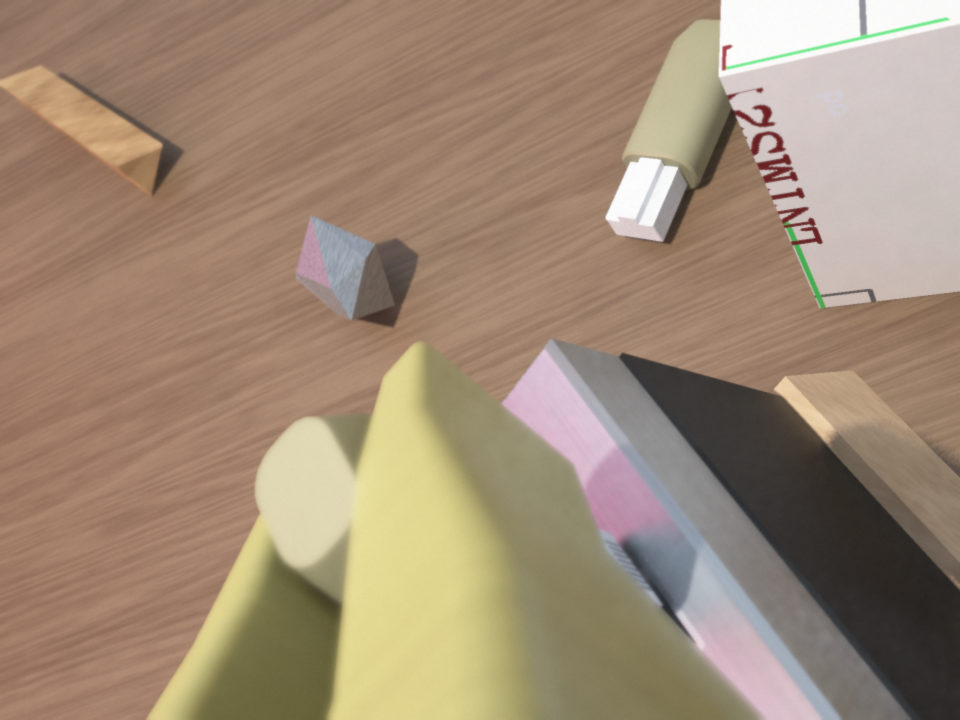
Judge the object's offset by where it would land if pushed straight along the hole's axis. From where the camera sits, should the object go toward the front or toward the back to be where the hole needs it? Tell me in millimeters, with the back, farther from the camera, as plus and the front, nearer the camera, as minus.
-3.5 mm
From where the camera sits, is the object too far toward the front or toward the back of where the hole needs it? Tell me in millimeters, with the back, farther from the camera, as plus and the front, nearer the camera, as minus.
+3.5 mm
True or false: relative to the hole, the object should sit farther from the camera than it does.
False
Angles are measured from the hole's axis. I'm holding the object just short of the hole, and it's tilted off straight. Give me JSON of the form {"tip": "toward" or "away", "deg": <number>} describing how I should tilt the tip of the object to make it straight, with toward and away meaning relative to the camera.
{"tip": "toward", "deg": 8}
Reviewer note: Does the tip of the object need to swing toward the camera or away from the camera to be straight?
The tip needs to swing 8° toward the camera.
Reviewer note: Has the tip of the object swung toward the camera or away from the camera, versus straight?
The tip has swung 8° away from the camera.
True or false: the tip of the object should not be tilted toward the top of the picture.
False
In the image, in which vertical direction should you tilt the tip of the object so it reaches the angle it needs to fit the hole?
Up
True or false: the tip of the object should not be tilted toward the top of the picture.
False
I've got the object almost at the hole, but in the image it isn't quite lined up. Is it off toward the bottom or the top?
top
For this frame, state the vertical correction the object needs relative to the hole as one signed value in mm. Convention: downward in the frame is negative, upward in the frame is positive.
-4.1 mm
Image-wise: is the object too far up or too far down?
Too far up
